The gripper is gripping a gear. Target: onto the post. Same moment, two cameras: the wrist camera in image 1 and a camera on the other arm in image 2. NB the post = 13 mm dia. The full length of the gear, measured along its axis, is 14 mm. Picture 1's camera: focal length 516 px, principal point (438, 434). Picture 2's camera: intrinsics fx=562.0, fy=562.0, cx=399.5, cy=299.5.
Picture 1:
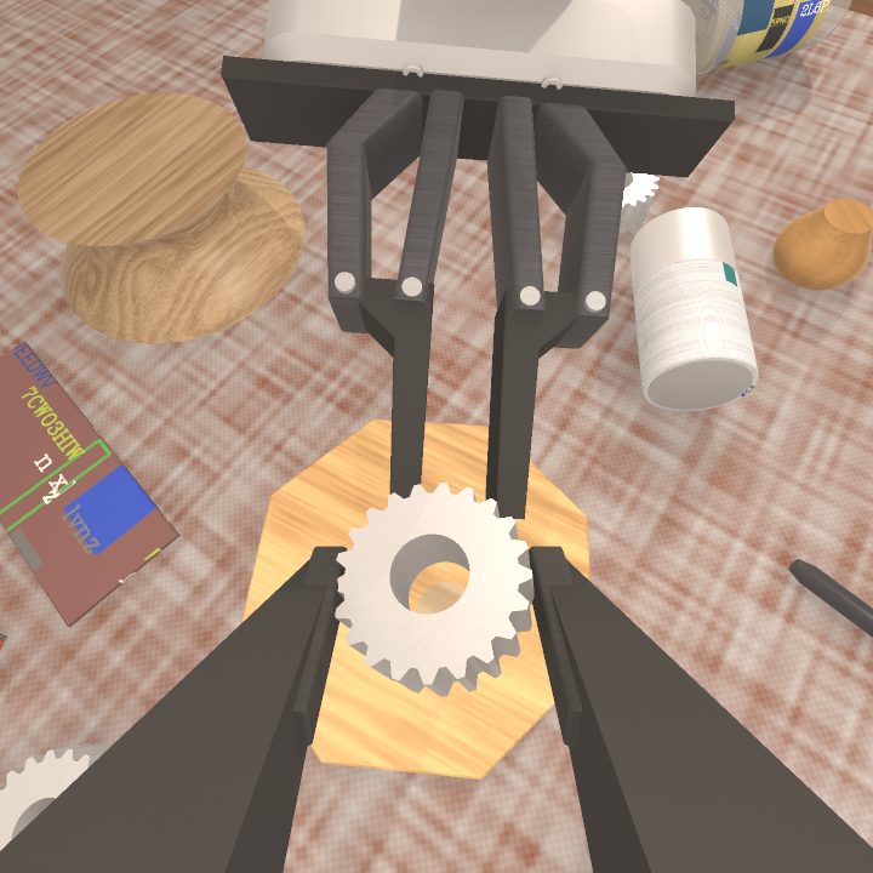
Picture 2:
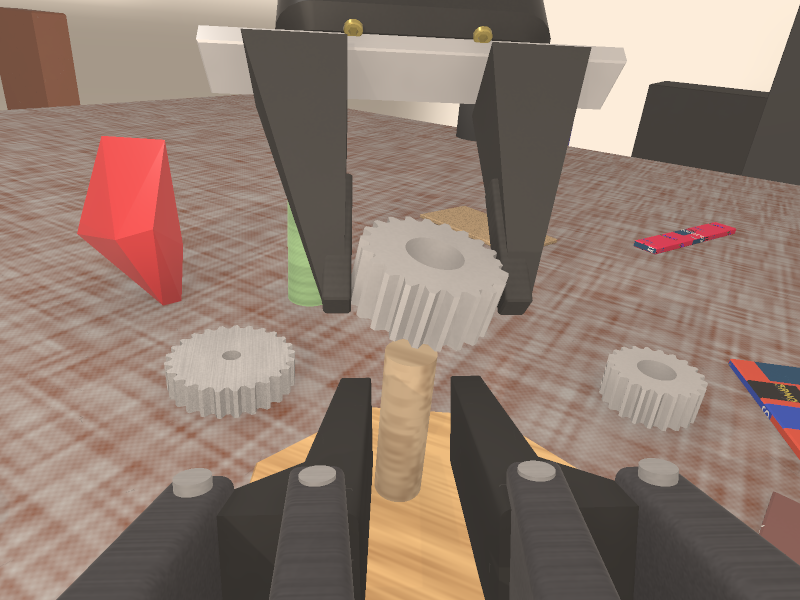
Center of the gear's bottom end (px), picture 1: (443, 596)
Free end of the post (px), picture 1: (447, 613)
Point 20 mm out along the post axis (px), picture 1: (445, 600)
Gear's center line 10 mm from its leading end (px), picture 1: (433, 580)
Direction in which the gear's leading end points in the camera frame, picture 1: [0.18, 0.55, 0.82]
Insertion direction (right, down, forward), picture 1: [0.03, 0.43, 0.90]
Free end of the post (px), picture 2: (411, 352)
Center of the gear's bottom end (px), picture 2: (419, 304)
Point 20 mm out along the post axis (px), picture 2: (419, 277)
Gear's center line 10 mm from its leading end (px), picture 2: (430, 268)
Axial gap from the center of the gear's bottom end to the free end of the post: 14 mm
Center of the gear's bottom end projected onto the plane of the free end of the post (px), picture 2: (413, 355)
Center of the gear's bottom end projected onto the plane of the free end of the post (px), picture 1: (445, 606)
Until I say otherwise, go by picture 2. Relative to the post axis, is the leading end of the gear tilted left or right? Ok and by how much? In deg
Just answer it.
10° left
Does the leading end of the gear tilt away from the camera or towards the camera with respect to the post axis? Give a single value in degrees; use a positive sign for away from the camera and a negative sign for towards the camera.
7
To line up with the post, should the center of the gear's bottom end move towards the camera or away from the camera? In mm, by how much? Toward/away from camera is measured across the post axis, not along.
1 mm away
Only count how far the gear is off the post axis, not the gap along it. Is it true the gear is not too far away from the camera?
Yes
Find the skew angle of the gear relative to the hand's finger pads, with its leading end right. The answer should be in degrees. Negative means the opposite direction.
-10
